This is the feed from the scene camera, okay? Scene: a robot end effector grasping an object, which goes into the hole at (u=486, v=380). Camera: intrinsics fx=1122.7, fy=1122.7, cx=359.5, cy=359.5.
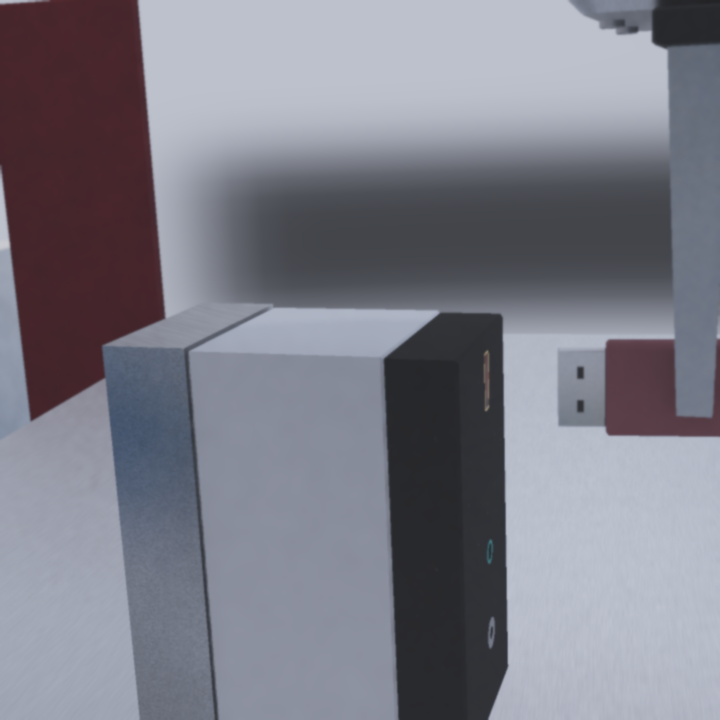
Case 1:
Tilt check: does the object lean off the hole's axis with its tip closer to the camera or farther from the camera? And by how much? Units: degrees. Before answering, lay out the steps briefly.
If it were straight, the object would be seen about 82° from end-on
It's seen about 89° from end-on
Its rear end leans 89 - 82 = 7° farther from the camera, so its tip points closer to the camera
=> 7° closer
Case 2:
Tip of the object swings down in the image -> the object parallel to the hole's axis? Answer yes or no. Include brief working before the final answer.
Tip at (557, 387)
20 mm back along its center line: (649, 387)
If it were straight, that would be at (649, 390)
The difference has a component of 3.0 px up in the image
At about 4.53 px/mm, that's 3.0 / 4.53 = 0.7 mm
Its rear end leans asin(0.7 / 20) = 2° that way, so its tip points down in the image
=> No
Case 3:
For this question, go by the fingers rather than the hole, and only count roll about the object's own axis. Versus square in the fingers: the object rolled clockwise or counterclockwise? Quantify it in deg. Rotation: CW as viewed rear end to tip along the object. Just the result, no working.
3° clockwise
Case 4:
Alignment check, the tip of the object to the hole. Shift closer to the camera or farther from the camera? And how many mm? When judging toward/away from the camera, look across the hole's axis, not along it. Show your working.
Tip at (557, 387), hole at (486, 380)
Gap along the axis ≈ 36.2 mm
Pushed straight in, it lands at (403, 381)
Its miss has a component of 81.6 px closer to the camera
Scale that way ≈ 0.84 px/mm
Offset = 81.6 / 0.84 = 97.1 mm
=> 97.1 mm farther
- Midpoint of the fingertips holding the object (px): (695, 405)
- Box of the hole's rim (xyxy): [484, 351, 488, 409]
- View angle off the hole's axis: 78°
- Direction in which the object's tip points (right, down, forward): [-0.98, 0.00, 0.19]
